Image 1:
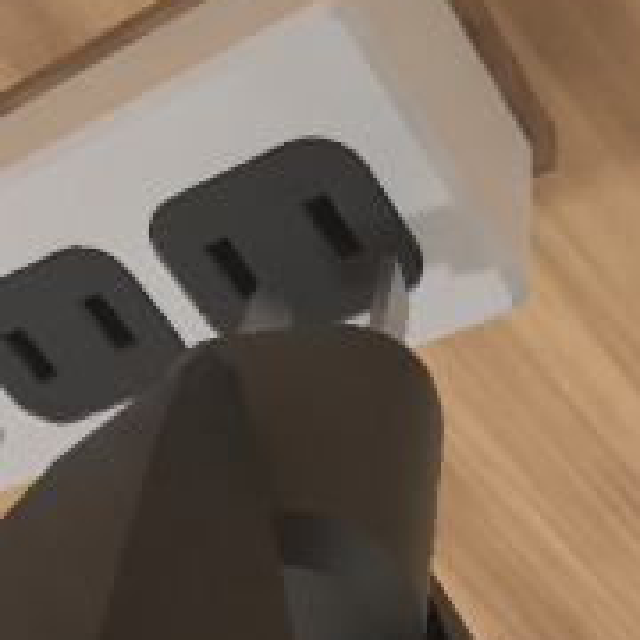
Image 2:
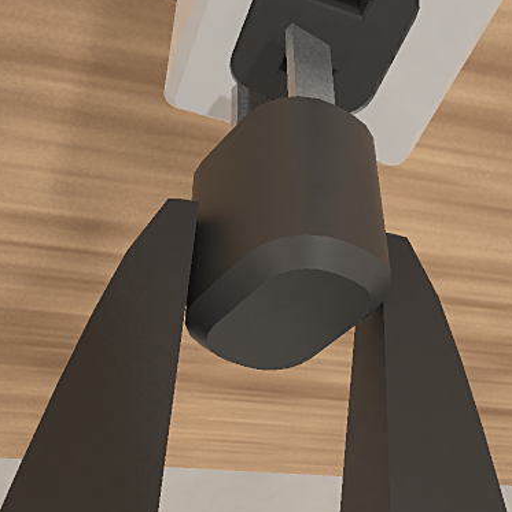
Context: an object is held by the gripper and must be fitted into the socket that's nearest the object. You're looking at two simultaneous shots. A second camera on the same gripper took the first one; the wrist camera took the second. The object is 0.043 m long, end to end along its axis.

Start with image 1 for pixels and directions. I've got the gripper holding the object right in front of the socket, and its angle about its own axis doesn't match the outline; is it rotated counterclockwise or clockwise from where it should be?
It's rotated 16.8° clockwise from where it should be.
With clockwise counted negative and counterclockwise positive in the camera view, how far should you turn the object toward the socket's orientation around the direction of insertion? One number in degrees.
+16.8°
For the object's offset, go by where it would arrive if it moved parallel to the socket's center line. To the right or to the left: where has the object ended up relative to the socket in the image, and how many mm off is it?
To the right, 7 mm
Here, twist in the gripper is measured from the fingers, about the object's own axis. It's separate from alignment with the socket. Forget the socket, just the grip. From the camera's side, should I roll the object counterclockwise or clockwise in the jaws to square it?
counterclockwise
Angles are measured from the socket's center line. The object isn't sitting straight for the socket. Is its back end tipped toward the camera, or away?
Toward
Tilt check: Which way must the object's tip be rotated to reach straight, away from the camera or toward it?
The tip must be rotated 3.2° toward the camera.
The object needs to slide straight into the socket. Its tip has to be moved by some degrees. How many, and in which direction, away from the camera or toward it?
3.2 degrees, toward the camera.
